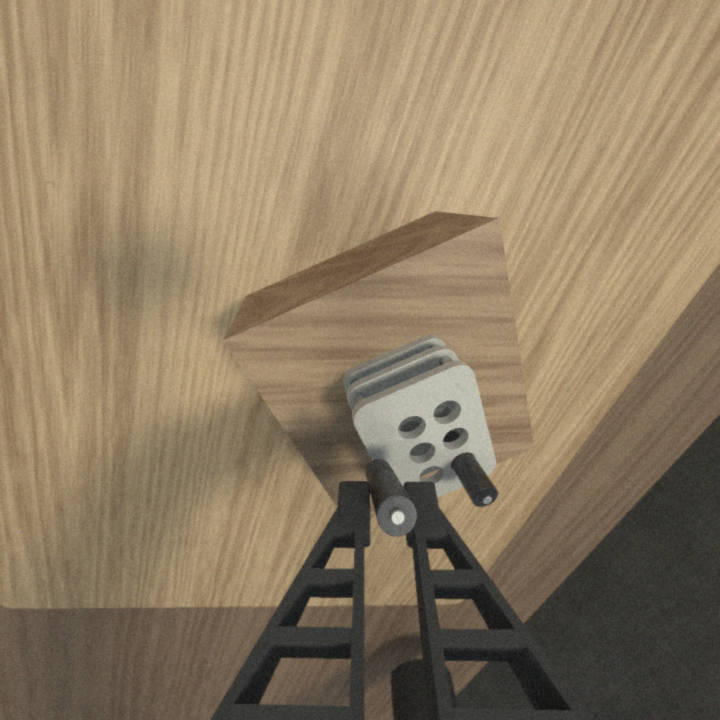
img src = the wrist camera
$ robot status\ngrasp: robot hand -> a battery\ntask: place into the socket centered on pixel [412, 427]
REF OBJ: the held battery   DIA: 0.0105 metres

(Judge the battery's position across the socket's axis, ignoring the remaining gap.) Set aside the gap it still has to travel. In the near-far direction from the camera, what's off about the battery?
It's too far from the camera.
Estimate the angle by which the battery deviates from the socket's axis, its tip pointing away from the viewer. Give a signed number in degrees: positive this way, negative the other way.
32.5
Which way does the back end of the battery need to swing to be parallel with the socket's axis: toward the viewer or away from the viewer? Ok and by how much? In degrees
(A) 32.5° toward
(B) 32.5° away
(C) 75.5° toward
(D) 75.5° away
B
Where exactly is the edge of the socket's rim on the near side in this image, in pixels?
[408, 417]
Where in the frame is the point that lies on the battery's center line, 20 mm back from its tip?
[385, 487]
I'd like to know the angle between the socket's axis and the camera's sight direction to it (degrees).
43.0°
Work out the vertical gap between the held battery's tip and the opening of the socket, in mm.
4.0 mm
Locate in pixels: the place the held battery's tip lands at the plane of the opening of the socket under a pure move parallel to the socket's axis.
[376, 464]
